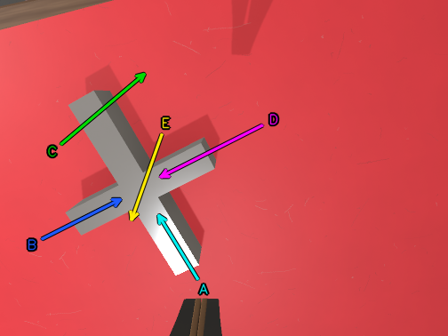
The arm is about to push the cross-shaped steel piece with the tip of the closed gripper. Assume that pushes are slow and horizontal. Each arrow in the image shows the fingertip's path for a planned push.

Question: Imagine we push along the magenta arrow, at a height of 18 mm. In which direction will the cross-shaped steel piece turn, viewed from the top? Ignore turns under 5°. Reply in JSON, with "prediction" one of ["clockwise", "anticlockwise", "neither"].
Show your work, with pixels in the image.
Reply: The push goes from [262, 125] to [161, 176].
In the image, it goes mostly left.
The center of mass is at [143, 185].
The push's line passes through the center of mass.
Pushing left, through the center of mass, slides it with almost no turn.
Answer: {"prediction": "neither"}
